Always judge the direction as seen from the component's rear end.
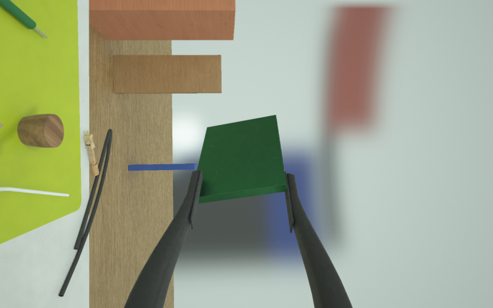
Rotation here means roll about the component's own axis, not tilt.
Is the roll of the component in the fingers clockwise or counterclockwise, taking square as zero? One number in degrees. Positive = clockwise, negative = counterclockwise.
-13.7

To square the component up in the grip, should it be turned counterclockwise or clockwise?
clockwise
